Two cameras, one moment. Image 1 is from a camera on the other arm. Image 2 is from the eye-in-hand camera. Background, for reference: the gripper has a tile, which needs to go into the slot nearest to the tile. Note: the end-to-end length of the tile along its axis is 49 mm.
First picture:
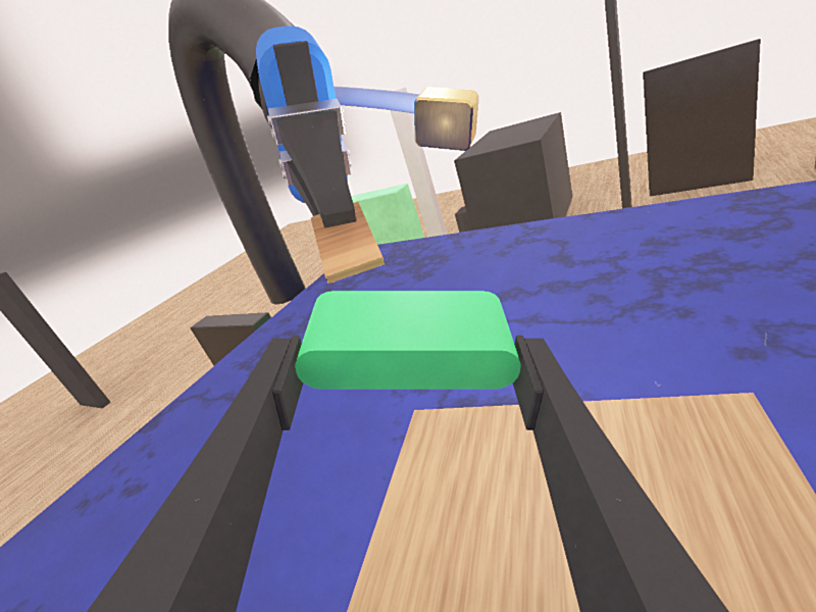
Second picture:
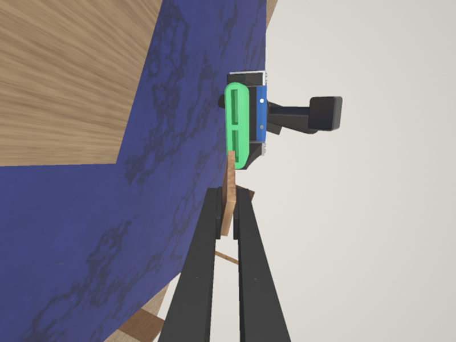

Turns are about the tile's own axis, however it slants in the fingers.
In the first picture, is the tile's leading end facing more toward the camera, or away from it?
Toward

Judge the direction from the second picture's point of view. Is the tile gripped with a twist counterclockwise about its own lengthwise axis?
No

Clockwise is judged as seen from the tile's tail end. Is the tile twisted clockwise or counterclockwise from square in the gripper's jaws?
Clockwise
